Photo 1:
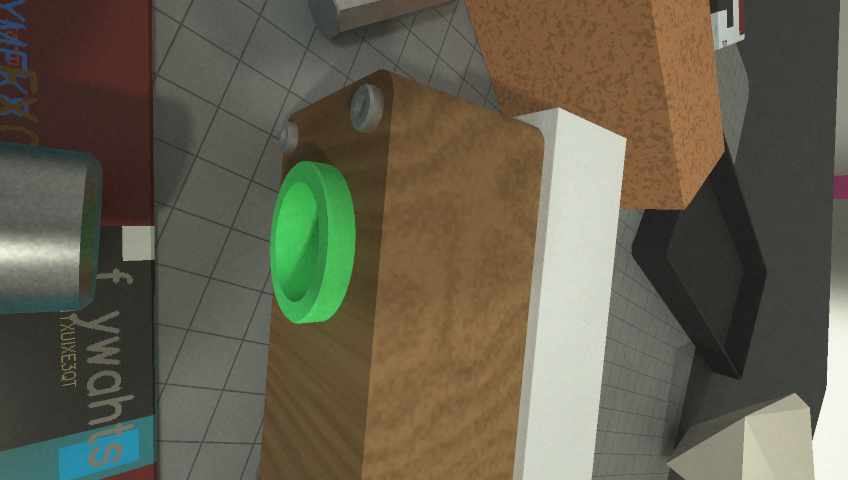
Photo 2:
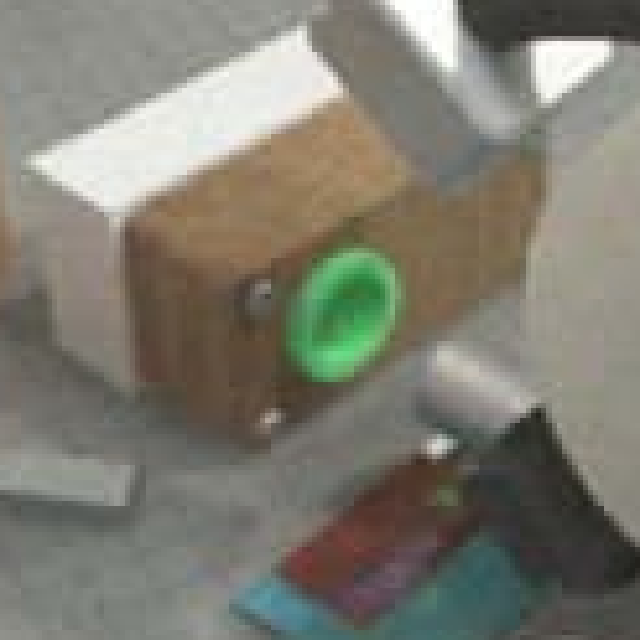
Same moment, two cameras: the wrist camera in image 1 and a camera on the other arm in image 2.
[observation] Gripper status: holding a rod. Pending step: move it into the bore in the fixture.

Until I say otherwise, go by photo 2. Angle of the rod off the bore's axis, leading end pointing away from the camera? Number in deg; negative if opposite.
0
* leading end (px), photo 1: (97, 232)
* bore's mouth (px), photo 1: (294, 241)
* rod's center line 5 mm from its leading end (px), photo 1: (43, 229)
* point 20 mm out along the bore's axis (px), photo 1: (151, 234)
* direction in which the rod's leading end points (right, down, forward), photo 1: [0.78, 0.05, 0.62]
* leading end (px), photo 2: (446, 376)
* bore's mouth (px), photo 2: (351, 320)
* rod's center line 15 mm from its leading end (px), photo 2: (505, 411)
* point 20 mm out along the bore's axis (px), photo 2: (424, 363)
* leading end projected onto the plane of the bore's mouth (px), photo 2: (351, 321)
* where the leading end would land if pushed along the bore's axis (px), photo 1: (294, 241)
